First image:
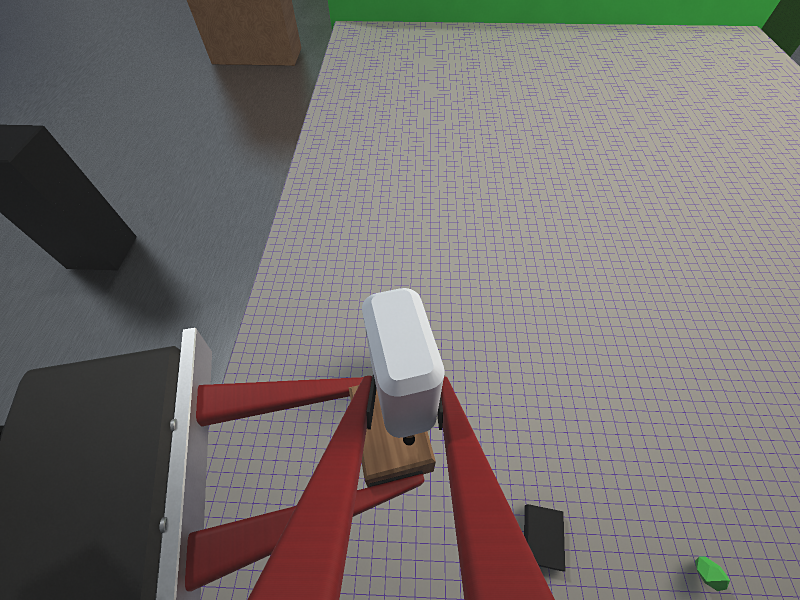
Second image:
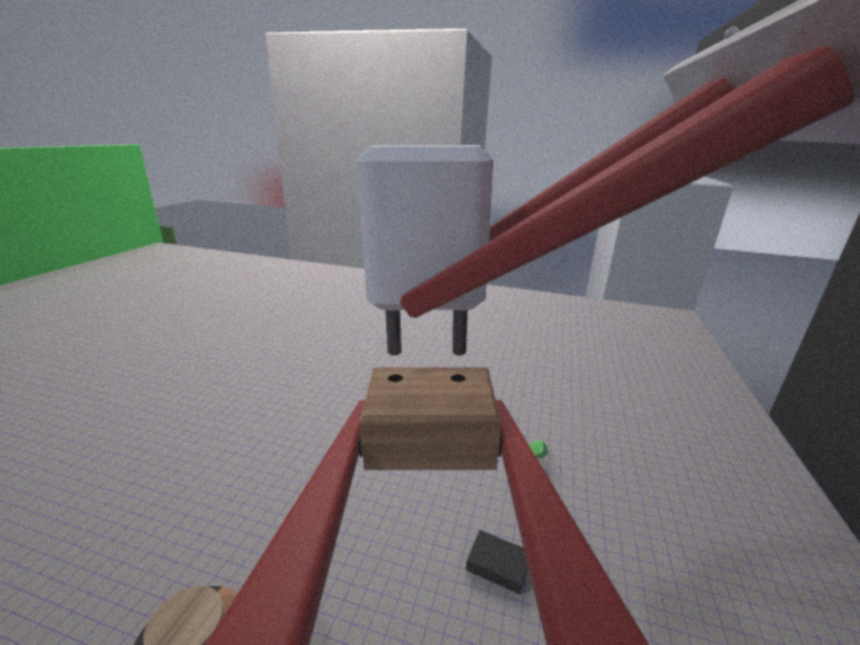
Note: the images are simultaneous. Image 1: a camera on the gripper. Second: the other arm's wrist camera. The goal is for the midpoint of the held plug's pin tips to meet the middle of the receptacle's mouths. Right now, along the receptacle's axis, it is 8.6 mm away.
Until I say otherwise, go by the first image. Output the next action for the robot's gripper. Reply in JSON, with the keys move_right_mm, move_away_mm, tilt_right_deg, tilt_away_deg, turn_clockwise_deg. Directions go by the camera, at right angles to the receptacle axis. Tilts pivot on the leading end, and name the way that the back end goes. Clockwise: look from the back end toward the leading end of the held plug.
{"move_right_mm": -0.1, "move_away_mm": 0.1, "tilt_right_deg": 0, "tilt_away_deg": 0, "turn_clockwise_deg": 0}
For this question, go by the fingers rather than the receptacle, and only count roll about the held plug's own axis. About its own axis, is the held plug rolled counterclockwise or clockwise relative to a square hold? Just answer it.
Counterclockwise
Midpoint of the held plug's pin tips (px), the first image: (403, 407)
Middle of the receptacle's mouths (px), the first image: (403, 415)
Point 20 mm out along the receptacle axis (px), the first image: (402, 396)
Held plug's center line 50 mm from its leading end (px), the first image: (401, 343)
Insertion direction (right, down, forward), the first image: [0.01, 0.59, 0.81]
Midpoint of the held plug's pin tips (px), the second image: (426, 353)
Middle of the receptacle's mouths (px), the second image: (426, 378)
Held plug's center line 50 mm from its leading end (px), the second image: (425, 174)
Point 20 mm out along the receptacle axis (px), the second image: (426, 317)
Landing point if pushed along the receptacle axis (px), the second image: (427, 378)
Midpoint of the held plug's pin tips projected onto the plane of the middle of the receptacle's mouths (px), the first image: (403, 415)
